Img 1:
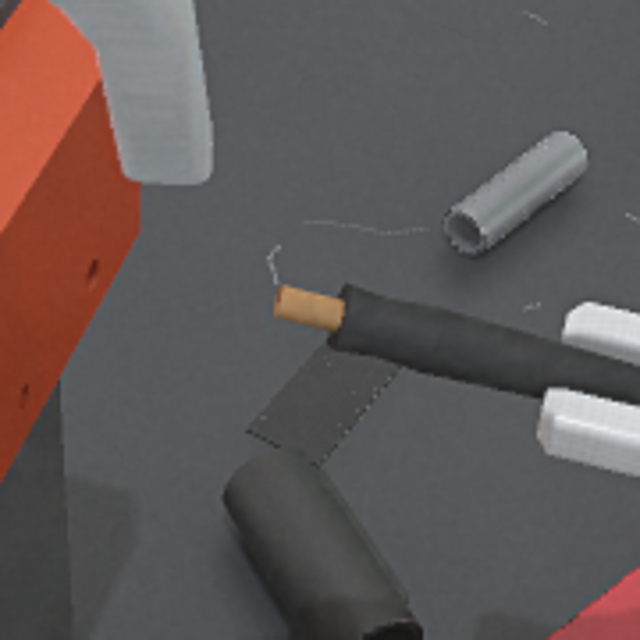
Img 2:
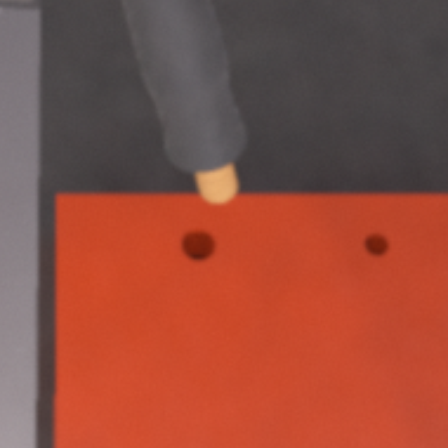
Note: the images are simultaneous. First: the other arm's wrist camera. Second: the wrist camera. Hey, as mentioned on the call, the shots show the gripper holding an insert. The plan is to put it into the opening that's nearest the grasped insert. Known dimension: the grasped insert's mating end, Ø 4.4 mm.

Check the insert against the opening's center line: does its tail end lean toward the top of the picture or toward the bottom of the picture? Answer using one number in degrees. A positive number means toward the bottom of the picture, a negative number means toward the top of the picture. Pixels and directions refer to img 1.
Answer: 0.4

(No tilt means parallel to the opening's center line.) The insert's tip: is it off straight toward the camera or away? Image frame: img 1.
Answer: Toward, by 20.3°.

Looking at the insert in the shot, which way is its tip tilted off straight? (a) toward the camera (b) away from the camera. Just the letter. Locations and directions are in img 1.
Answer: a

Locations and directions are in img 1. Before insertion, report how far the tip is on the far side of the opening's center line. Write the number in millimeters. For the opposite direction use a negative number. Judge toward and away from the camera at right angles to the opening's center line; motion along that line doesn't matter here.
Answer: -3.4

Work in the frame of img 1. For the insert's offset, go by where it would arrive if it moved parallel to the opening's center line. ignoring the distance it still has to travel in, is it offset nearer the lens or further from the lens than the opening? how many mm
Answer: nearer the lens, 3.4 mm

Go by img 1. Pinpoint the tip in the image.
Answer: (277, 300)

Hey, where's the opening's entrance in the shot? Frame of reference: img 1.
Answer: (92, 275)

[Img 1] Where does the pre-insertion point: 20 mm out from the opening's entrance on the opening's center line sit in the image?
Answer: (233, 310)

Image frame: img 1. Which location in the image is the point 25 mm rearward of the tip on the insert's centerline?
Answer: (455, 346)

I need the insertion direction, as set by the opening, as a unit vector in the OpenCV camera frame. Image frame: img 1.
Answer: [-0.96, -0.24, 0.14]

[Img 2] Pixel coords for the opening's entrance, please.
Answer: (198, 244)

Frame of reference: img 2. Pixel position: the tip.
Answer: (219, 189)

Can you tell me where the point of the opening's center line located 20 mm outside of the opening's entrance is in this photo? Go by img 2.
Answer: (209, 179)

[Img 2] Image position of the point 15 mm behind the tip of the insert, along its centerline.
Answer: (195, 103)

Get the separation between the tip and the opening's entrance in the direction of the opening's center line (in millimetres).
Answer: 26.2

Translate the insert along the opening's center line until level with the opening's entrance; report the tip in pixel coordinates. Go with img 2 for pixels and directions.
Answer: (203, 274)

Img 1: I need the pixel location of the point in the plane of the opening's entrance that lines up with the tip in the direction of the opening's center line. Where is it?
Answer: (90, 254)

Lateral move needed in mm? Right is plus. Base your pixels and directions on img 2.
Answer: -1.3 mm

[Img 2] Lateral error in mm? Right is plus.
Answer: 1.3 mm

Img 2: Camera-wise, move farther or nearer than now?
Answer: Farther

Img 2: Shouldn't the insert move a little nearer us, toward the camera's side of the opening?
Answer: No
